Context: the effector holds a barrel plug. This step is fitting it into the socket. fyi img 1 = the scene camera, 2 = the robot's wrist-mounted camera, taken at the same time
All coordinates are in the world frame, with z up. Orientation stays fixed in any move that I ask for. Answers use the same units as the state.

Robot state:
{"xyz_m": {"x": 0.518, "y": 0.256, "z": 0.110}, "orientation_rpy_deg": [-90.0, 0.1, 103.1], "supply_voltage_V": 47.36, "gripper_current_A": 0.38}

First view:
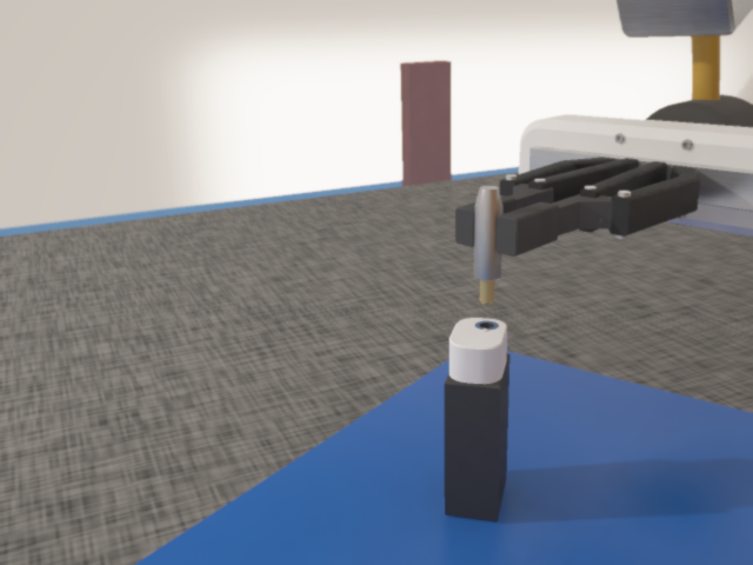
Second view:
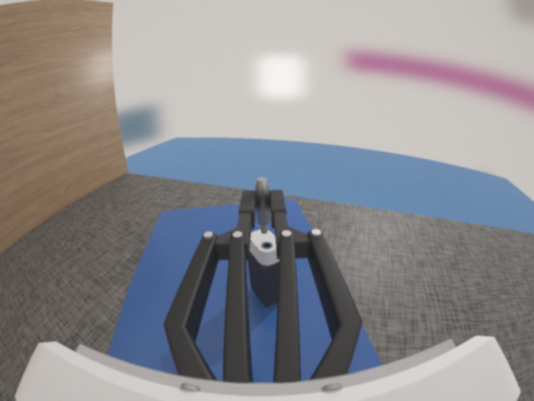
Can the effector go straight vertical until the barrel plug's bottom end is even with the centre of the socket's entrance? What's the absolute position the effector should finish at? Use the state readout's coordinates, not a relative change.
{"x": 0.518, "y": 0.256, "z": 0.099}
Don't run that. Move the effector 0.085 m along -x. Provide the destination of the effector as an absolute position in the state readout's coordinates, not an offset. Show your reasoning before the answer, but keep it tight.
Now at {"x": 0.518, "y": 0.256, "z": 0.110}
Move by {"x": -0.085, "y": 0.000, "z": 0.000}
x: 0.518 - 0.085 = 0.433
y: 0.256 + 0.000 = 0.256
z: 0.110 + 0.000 = 0.110
Answer: {"x": 0.433, "y": 0.256, "z": 0.110}
